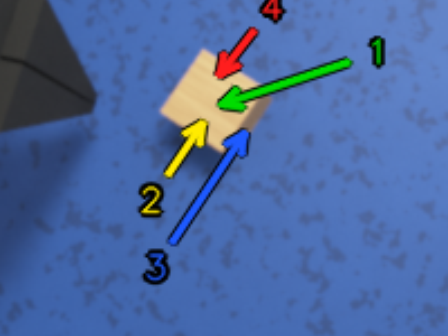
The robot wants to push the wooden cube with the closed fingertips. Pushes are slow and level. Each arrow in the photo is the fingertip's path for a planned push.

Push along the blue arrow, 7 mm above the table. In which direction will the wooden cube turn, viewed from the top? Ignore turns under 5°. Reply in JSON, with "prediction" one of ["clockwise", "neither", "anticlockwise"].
{"prediction": "anticlockwise"}

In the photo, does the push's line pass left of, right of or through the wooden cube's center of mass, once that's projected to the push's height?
Right of it
